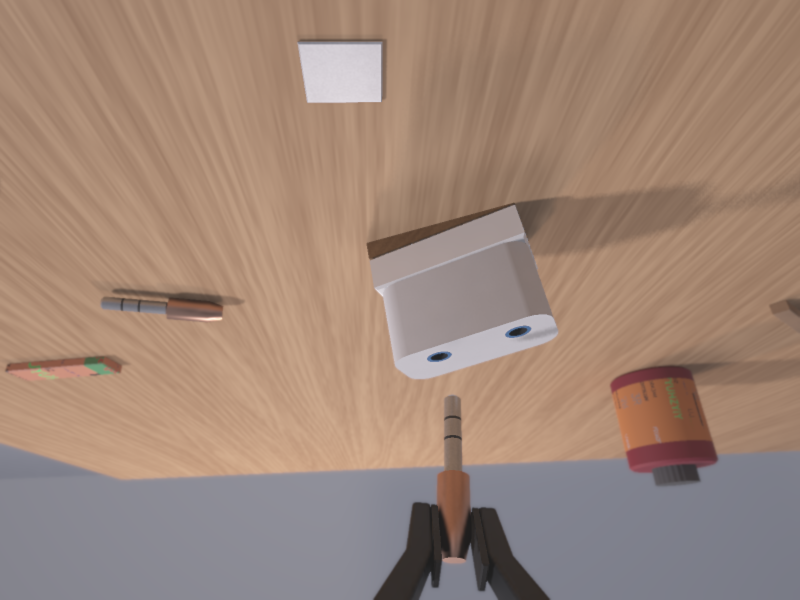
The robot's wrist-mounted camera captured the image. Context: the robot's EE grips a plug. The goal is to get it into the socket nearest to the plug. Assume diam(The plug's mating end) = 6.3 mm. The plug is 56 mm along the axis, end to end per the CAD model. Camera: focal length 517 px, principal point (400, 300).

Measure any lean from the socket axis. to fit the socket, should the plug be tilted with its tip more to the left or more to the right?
left

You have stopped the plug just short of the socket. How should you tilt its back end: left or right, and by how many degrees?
Right, 10.7°

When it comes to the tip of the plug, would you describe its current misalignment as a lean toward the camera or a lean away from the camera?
Away

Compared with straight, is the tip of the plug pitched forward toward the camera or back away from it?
The tip is pitched back away from the camera.

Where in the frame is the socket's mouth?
(439, 356)

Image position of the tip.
(452, 397)

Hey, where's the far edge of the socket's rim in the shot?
(440, 360)

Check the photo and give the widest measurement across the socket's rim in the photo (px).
18 px

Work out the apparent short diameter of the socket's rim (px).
7 px

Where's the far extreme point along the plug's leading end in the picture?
(452, 400)

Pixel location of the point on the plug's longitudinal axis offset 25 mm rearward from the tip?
(453, 462)

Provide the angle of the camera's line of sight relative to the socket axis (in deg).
68.2°

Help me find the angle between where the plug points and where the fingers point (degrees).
33.4°

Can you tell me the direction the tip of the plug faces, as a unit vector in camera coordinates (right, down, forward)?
[0.06, -0.76, 0.64]

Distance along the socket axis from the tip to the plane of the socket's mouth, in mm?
17 mm

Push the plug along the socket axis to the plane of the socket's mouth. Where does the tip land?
(443, 355)

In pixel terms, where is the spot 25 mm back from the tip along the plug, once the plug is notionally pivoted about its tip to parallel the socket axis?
(467, 465)

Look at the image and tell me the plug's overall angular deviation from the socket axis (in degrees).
16.6°
